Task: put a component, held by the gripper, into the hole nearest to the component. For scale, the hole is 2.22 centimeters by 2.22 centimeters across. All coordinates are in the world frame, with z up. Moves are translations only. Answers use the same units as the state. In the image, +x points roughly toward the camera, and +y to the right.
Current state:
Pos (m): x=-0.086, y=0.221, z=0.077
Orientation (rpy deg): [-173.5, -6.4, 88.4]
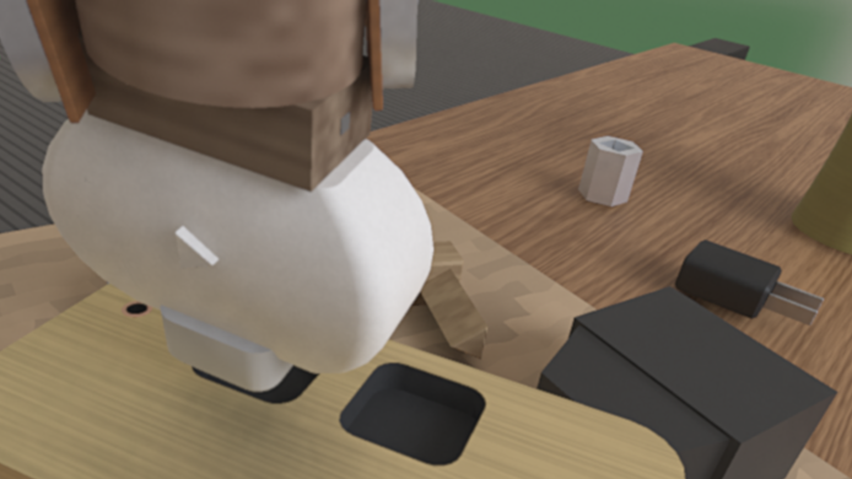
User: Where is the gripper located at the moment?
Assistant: x=-0.086, y=0.221, z=0.077
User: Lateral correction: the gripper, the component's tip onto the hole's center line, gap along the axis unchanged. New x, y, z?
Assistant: x=-0.092, y=0.224, z=0.077
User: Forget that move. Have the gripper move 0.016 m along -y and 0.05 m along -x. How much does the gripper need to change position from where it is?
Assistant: x=-0.050, y=-0.016, z=0.000
